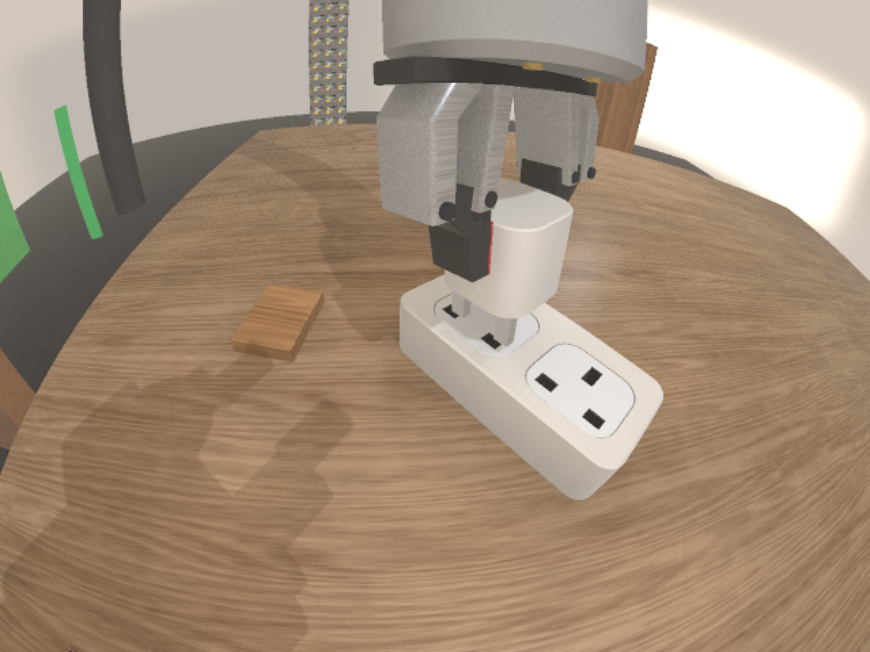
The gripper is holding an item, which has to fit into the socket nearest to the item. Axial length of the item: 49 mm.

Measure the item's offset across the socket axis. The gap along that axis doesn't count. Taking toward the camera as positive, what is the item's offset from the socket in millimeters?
5 mm
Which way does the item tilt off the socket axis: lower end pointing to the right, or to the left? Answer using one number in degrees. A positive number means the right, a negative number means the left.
5
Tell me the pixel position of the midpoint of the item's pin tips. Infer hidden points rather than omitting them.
(497, 315)
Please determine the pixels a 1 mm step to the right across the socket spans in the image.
2.4
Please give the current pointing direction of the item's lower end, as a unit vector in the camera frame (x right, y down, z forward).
[0.02, 0.72, 0.69]
